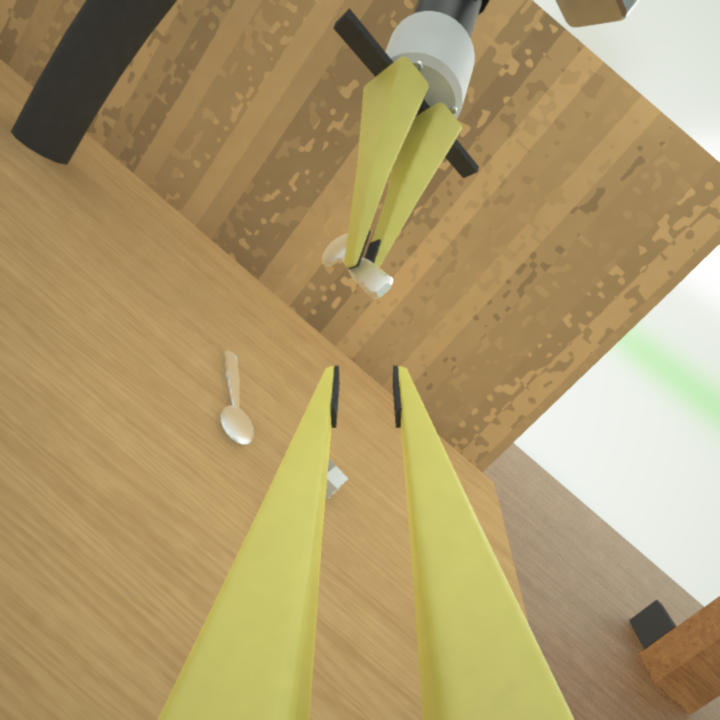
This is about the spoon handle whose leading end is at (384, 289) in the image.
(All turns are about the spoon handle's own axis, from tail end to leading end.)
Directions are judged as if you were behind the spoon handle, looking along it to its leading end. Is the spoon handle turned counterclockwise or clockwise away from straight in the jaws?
counterclockwise

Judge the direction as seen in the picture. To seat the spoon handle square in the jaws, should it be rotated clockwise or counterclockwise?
counterclockwise
